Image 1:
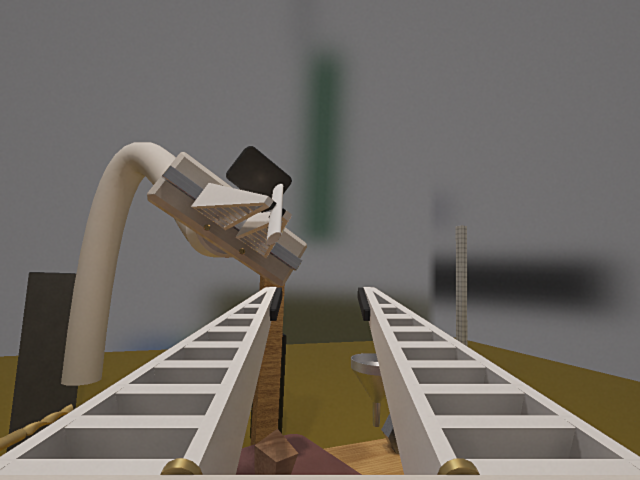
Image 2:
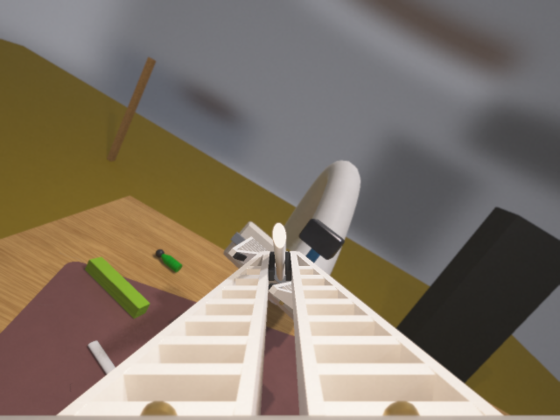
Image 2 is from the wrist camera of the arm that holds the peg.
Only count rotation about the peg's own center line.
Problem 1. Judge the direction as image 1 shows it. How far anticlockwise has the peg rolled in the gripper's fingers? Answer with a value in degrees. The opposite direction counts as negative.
-4
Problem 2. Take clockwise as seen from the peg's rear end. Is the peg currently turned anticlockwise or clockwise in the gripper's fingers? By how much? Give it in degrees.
Anticlockwise, 4°
